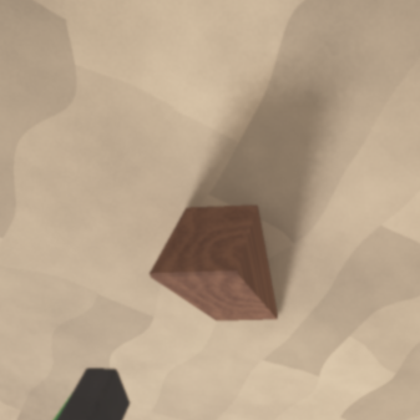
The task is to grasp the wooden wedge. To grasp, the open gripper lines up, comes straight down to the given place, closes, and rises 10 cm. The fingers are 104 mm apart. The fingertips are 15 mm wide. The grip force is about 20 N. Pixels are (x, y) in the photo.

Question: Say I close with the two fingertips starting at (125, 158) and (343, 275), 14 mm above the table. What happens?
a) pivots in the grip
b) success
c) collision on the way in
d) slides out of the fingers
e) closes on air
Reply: d
